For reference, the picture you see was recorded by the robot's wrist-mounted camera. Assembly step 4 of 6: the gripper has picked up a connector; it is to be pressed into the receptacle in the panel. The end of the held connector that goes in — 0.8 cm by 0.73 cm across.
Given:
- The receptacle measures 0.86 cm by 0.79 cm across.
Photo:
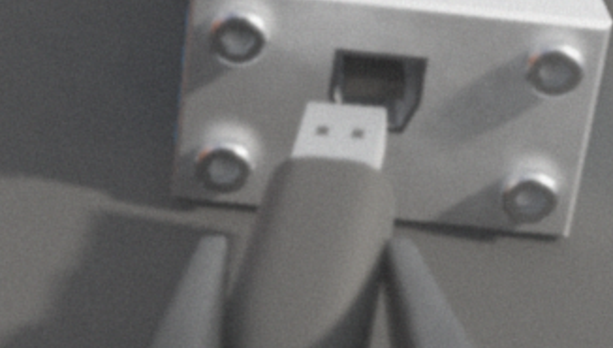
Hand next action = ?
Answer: Swing the connector's tail end 9° to the right, pivoting on its tip. Roll it 6° clockwise, as seen from its tail end. Shift the connector 3 mm to the right and 1 mm nearer to the camera. Then guide it straight in.

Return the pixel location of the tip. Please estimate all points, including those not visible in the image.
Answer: (346,135)

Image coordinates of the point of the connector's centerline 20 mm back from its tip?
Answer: (318,245)

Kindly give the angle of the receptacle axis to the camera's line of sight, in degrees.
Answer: 26

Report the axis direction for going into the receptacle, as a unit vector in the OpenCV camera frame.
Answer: [-0.01, -0.36, 0.93]

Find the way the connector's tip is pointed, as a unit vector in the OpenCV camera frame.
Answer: [0.15, -0.39, 0.91]

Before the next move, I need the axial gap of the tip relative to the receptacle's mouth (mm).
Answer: 7

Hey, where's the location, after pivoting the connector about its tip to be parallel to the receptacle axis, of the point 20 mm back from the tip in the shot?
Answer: (353,237)

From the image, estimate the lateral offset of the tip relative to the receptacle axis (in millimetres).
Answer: 4
